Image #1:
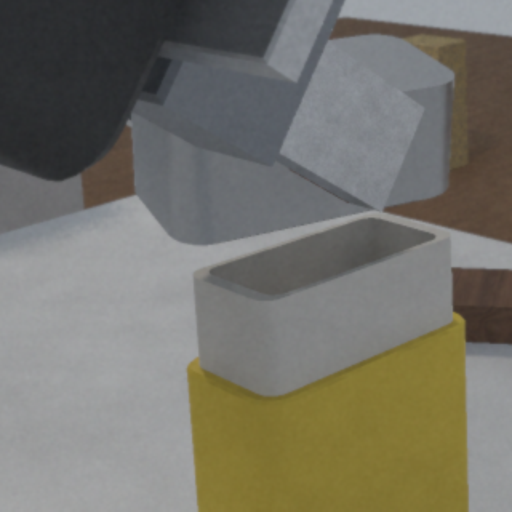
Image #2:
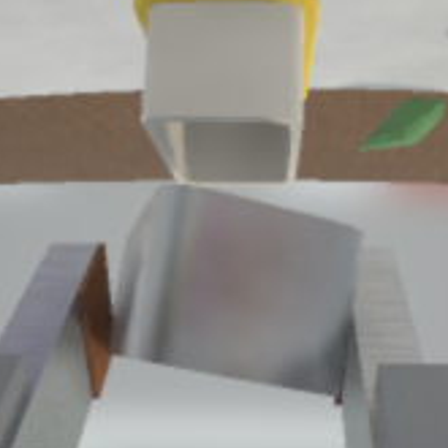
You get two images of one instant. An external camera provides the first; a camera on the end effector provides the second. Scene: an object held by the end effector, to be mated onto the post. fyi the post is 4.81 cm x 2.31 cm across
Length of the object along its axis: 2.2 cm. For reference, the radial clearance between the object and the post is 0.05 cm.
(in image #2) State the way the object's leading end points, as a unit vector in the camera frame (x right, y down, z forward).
[0.18, -0.98, 0.11]
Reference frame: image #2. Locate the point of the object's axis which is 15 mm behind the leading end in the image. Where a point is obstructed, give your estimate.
(209, 329)
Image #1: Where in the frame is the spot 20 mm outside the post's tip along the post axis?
(321, 150)
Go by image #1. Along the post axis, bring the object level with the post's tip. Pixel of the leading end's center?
(298, 261)
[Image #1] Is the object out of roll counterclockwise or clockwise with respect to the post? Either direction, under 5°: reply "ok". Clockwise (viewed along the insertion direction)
Clockwise
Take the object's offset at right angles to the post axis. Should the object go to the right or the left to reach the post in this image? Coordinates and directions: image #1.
The right
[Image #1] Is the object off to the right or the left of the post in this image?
The left
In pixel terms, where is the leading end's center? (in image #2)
(227, 235)
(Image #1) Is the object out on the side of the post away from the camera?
No
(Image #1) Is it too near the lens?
Yes
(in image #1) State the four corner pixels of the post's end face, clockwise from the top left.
(184, 273), (376, 211), (458, 234), (265, 304)
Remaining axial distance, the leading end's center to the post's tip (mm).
14 mm
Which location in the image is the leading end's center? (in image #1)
(294, 187)
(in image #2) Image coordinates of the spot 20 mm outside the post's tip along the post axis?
(226, 275)
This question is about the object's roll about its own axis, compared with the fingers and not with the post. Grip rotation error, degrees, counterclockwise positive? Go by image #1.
-16°
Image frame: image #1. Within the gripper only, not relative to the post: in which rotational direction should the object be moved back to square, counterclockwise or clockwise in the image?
Counterclockwise
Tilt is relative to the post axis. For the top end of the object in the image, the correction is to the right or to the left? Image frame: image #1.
left
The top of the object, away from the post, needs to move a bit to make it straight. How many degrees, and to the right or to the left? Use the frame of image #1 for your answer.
3° to the left
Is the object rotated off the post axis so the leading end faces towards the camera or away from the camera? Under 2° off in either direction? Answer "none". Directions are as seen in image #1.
Away
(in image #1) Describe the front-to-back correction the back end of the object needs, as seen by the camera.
Leaning away from the camera
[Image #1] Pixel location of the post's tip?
(326, 253)
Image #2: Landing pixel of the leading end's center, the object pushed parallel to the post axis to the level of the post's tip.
(229, 148)
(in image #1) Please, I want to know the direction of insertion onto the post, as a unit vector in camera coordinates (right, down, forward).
[0.03, 0.97, 0.24]
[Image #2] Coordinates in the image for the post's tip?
(229, 157)
